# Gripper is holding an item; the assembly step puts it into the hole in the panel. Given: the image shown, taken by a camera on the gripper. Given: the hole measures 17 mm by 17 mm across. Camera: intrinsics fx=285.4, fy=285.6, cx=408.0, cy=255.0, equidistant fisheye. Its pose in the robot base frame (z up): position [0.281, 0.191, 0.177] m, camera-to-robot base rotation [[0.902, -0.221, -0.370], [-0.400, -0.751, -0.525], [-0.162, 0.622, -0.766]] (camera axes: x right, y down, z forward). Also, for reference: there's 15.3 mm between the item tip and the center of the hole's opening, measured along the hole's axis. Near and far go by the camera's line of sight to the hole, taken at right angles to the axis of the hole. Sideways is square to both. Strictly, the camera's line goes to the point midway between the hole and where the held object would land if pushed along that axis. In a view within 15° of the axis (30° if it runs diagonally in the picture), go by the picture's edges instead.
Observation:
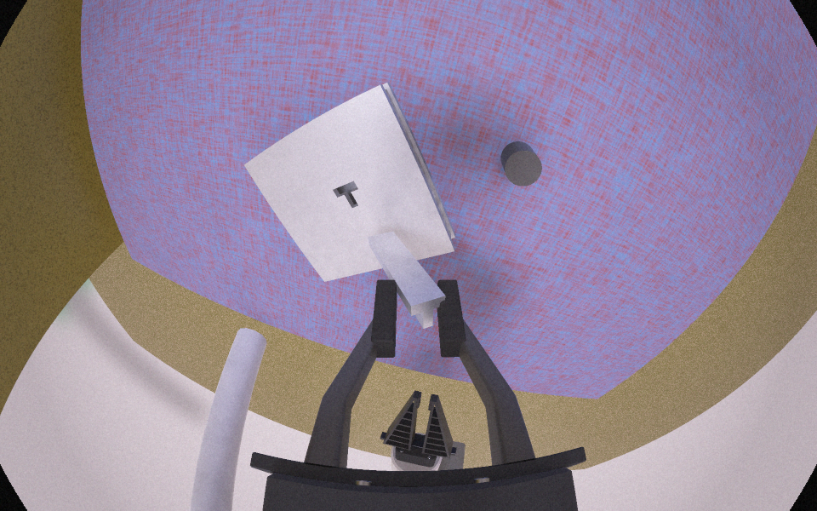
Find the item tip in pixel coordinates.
(381, 245)
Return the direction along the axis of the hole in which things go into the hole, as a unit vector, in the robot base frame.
[0.00, 0.00, -1.00]
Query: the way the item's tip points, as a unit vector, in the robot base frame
[-0.53, 0.09, -0.84]
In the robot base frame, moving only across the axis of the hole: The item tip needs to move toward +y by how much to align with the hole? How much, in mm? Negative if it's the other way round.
33.5
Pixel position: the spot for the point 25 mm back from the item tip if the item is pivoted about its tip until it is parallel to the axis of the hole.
(371, 271)
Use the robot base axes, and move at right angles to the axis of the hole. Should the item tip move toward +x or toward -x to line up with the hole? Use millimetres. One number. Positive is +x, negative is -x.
-11.7
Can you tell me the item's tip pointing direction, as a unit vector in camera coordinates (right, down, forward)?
[-0.38, -0.48, 0.79]
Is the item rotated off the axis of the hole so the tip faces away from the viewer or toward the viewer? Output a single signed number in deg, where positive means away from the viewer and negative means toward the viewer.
23
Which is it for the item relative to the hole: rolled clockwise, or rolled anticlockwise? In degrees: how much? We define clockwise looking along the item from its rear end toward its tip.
clockwise, 23°
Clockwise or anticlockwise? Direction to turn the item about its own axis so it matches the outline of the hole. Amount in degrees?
anticlockwise, 23°
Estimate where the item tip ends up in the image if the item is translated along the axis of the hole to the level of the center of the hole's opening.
(386, 232)
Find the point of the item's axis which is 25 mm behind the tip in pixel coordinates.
(394, 265)
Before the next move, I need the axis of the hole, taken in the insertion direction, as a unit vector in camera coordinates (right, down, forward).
[0.16, -0.62, 0.77]
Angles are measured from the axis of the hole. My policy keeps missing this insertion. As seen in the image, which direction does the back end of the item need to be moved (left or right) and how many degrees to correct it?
Left, 23 degrees
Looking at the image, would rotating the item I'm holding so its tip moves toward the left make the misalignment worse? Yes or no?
Yes
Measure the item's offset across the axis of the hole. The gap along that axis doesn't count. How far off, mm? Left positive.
-33.7 mm
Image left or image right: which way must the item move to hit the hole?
Image left
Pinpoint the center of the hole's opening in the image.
(349, 196)
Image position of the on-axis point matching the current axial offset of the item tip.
(341, 207)
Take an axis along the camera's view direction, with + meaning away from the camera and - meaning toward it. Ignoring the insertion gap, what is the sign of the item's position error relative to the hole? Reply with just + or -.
+
